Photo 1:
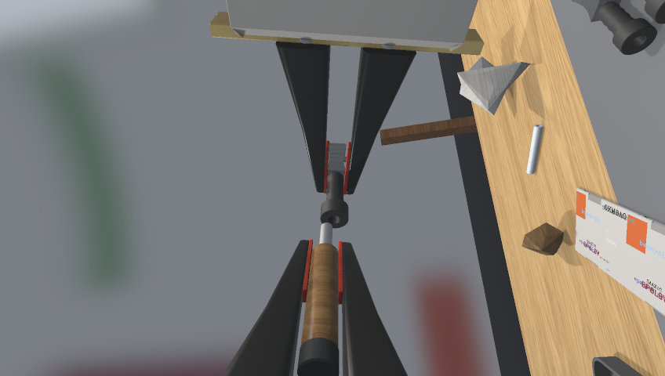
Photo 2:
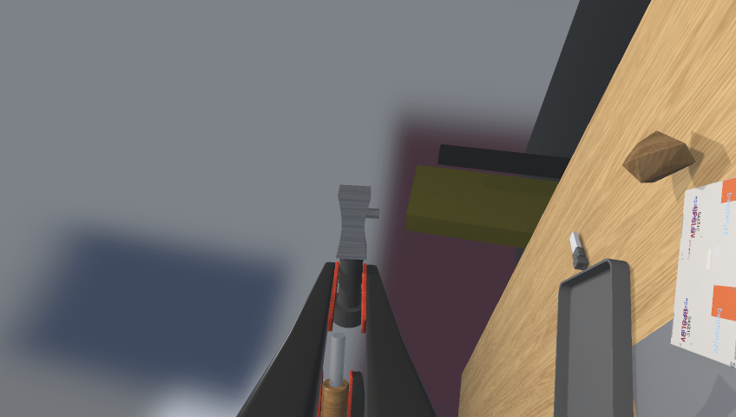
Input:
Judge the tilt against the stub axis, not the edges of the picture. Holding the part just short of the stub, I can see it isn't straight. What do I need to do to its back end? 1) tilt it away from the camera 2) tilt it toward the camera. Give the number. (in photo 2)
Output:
1

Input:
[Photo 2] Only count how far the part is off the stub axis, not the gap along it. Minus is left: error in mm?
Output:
4.4 mm

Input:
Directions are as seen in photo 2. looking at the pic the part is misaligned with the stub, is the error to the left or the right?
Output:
to the right

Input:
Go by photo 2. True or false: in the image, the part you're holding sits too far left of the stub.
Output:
False
